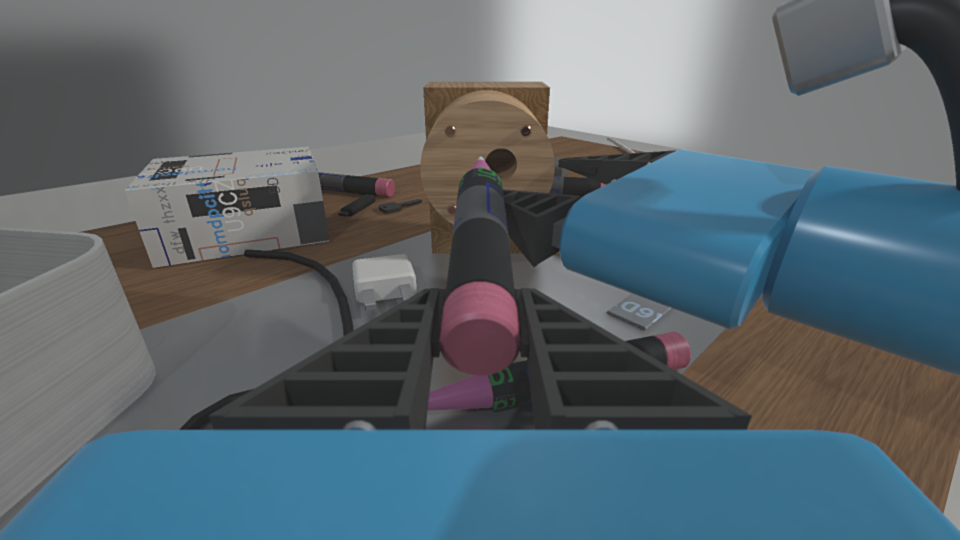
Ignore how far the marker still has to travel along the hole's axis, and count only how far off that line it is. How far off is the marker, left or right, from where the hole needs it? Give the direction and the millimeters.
11.7 mm left
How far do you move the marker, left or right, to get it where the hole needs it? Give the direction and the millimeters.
11.7 mm right
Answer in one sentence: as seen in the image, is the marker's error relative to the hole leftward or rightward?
Its error is leftward.
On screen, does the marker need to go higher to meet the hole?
No
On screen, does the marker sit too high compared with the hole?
Yes
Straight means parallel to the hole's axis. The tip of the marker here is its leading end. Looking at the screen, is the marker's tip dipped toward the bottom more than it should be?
No
